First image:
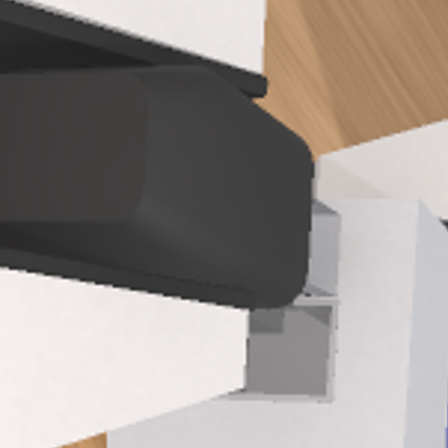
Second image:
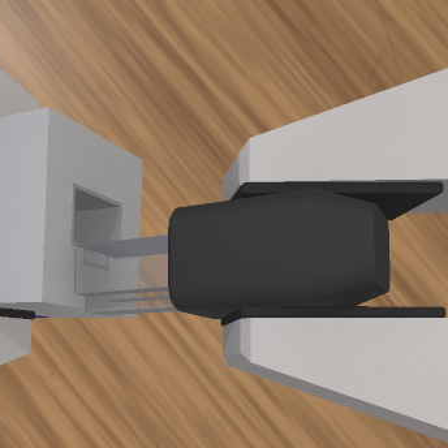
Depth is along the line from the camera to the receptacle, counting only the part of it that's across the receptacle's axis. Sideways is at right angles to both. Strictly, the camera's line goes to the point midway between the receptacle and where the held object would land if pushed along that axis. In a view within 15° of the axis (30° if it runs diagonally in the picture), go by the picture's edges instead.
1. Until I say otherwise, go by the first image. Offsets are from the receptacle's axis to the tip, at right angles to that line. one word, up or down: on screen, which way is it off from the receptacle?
up
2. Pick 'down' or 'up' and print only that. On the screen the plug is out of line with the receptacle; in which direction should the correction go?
down
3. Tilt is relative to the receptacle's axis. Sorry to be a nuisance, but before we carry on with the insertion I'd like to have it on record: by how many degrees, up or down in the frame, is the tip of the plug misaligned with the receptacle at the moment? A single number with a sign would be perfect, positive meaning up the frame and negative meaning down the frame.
+2.7°
